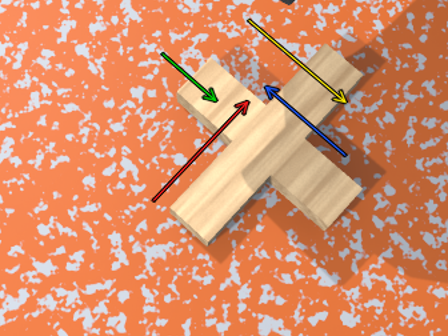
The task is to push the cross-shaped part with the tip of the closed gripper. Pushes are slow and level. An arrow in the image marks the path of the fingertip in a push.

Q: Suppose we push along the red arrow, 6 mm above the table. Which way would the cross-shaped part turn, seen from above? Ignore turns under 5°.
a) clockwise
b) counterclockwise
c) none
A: a
